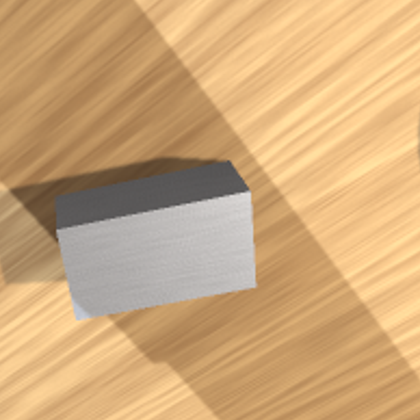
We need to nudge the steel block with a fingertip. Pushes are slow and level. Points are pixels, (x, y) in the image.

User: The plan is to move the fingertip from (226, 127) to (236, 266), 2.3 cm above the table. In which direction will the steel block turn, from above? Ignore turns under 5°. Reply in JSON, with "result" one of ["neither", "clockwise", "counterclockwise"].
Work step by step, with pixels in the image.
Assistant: In the image, it goes mostly down.
The center of mass is at (152, 240). Projected to the push's height, it's at (156, 251).
The push's line passes right of the center of mass.
Pushing down, right of the center of mass, turns it clockwise.
Answer: {"result": "clockwise"}
